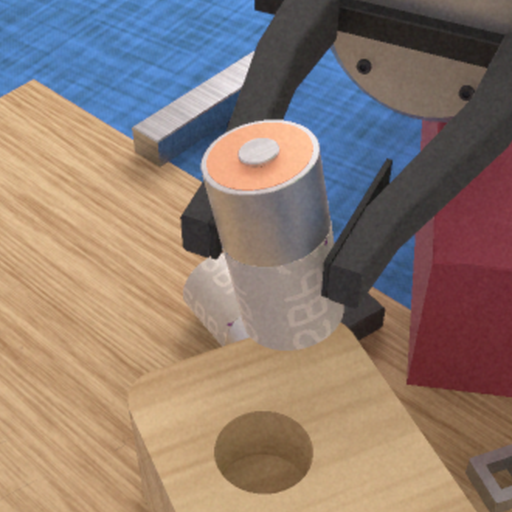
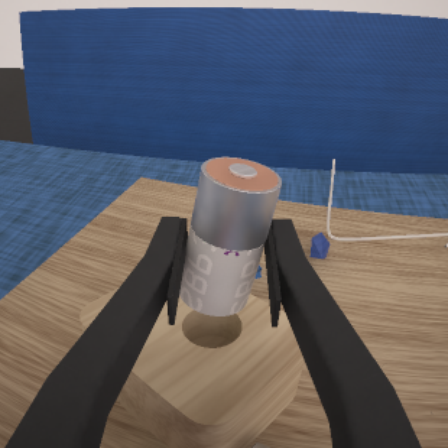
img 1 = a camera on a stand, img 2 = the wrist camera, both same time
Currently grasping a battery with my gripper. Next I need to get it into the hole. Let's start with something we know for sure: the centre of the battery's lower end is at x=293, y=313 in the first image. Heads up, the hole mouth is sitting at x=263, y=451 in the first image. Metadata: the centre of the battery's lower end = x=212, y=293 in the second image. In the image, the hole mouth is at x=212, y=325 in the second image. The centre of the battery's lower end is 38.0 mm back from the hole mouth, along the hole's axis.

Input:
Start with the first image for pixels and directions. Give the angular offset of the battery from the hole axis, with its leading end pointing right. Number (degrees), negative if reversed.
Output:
+10.4
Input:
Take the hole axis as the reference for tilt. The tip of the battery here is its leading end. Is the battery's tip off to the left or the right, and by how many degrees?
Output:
The right, 10.4°
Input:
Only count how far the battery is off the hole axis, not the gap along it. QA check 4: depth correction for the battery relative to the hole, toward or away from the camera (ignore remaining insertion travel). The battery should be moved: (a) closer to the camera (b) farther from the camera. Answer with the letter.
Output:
a
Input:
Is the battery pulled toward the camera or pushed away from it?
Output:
pushed
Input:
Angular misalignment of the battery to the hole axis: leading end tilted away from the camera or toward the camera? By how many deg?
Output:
Toward, 1.4°
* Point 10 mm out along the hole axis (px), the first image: x=264, y=430
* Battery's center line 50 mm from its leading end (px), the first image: x=259, y=154
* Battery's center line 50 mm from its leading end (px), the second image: x=242, y=172
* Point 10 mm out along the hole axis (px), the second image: x=212, y=311
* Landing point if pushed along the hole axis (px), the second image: x=211, y=356
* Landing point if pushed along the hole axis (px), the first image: x=288, y=402
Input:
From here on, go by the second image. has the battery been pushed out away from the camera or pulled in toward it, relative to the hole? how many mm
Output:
pulled in toward the camera, 18 mm
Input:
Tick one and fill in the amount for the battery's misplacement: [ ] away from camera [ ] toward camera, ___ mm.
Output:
Toward camera, 18 mm
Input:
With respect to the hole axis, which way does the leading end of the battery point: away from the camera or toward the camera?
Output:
Toward
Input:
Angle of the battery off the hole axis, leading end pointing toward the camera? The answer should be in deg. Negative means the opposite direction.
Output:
+2.5
